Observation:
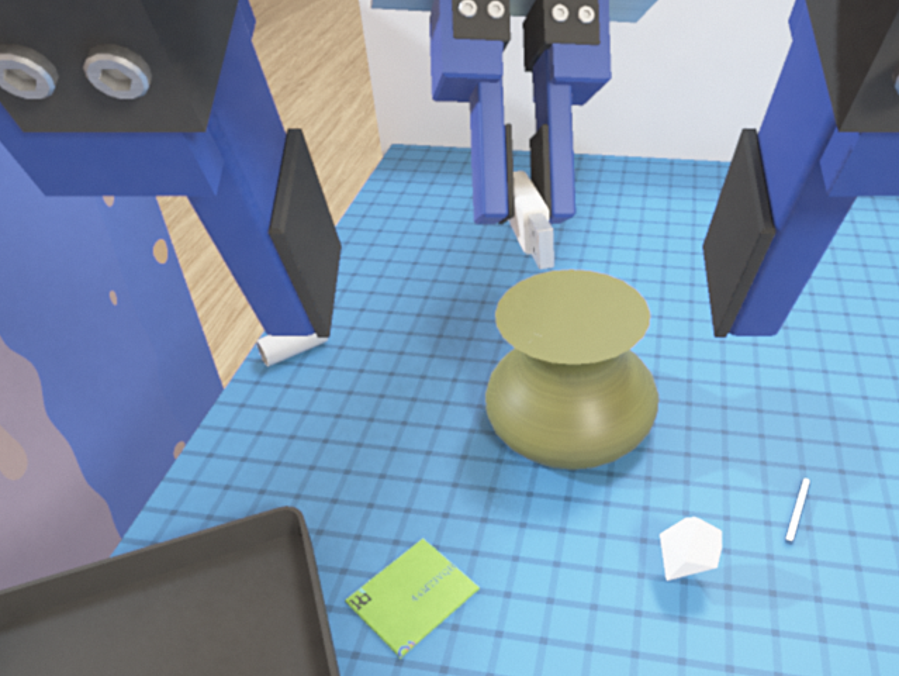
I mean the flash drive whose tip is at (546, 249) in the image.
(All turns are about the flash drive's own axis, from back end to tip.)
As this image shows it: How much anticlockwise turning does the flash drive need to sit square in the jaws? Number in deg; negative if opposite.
-8
